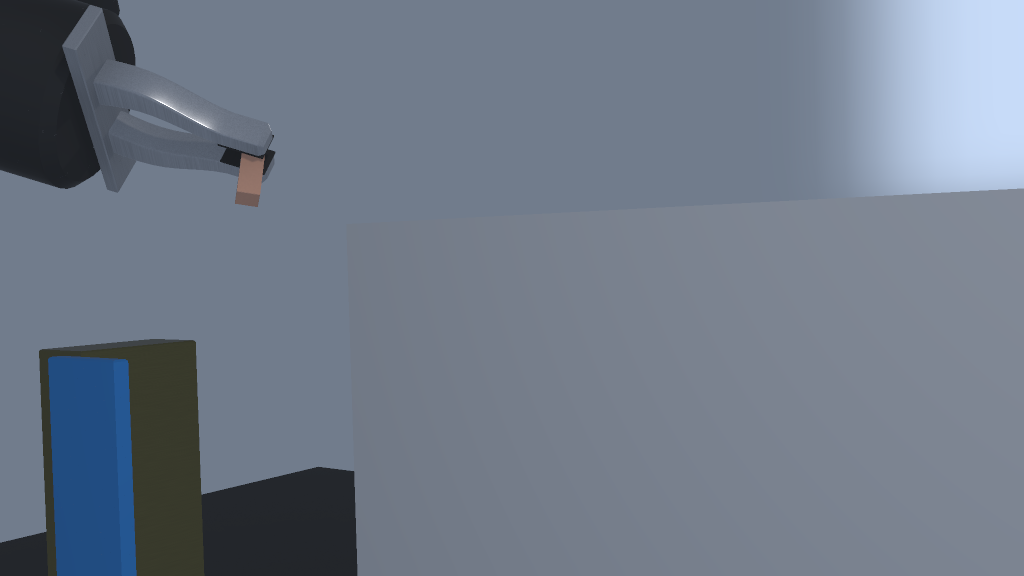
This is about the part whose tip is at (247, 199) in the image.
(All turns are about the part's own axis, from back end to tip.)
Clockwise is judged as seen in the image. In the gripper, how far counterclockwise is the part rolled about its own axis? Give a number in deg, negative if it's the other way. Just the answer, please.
-10
